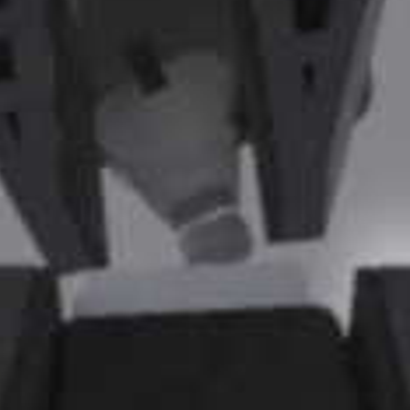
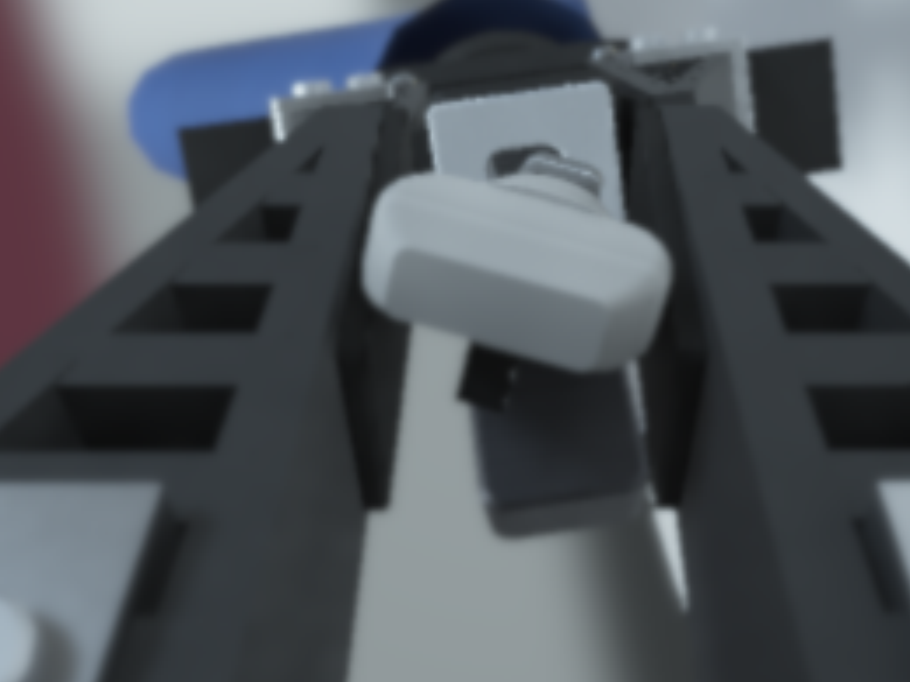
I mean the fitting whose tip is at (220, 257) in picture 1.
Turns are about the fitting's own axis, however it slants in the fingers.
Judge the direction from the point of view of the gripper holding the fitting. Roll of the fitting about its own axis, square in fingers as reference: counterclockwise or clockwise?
clockwise
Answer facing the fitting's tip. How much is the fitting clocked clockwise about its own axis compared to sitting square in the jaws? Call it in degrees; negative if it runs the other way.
-13.8
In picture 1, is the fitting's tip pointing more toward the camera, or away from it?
toward
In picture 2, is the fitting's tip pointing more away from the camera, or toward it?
away
